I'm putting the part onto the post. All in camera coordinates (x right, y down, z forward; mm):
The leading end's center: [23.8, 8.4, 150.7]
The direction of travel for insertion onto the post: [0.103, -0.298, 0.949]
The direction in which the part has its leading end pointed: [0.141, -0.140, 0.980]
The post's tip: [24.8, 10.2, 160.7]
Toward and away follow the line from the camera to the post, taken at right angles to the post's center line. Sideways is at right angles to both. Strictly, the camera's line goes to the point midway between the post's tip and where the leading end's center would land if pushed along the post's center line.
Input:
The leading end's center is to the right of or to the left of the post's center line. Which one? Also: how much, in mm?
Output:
right, 0.7 mm
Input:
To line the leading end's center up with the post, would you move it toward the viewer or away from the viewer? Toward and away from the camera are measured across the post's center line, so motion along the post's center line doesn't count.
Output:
away
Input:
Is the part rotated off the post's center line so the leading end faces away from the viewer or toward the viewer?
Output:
away
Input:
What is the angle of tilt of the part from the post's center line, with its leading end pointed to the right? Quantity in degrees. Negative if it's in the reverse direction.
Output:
0.8
